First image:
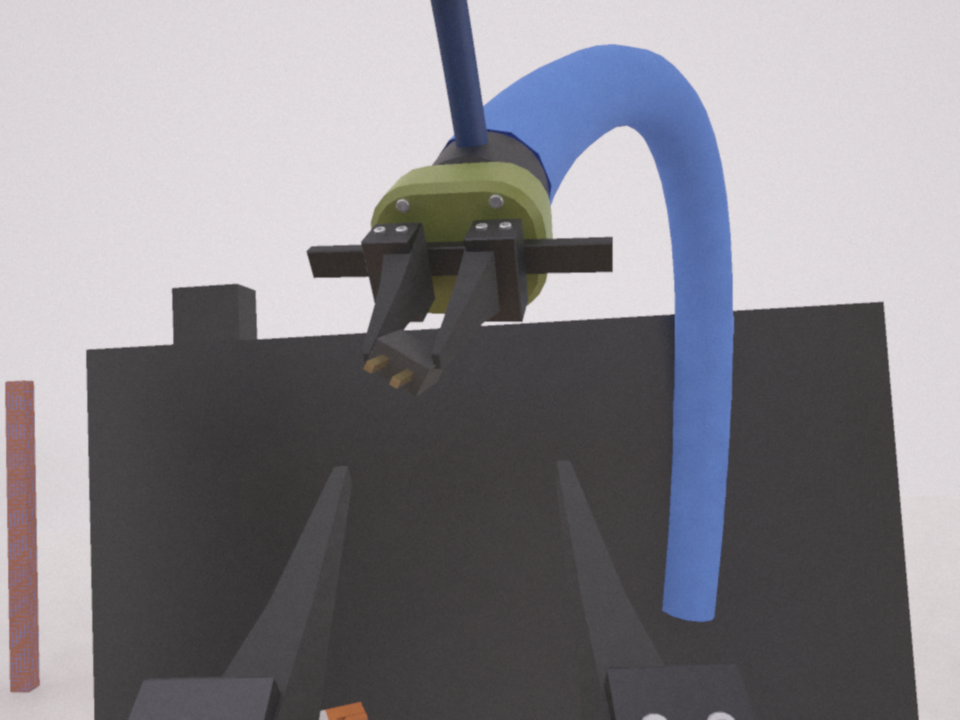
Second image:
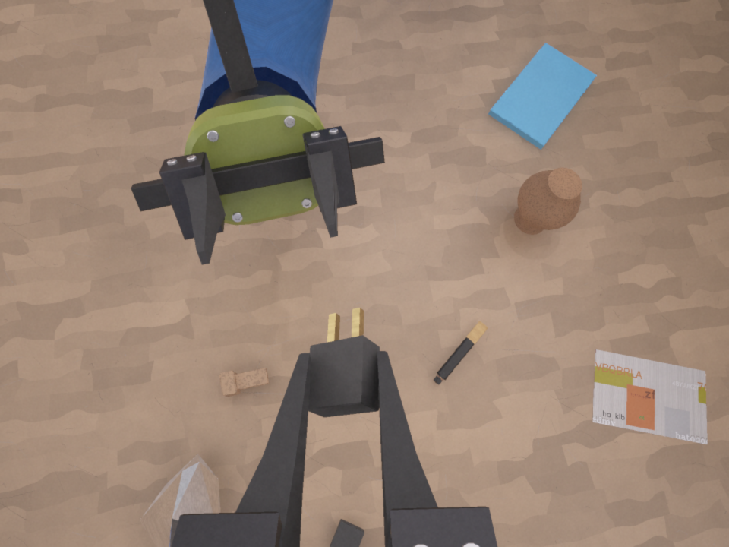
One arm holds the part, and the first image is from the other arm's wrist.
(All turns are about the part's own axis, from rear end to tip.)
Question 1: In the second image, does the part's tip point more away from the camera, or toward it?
Away
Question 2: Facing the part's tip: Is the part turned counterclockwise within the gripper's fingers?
No
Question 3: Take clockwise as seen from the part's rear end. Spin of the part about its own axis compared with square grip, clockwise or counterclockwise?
Counterclockwise
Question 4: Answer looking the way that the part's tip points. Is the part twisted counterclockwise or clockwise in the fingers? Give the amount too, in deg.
Counterclockwise, 29°
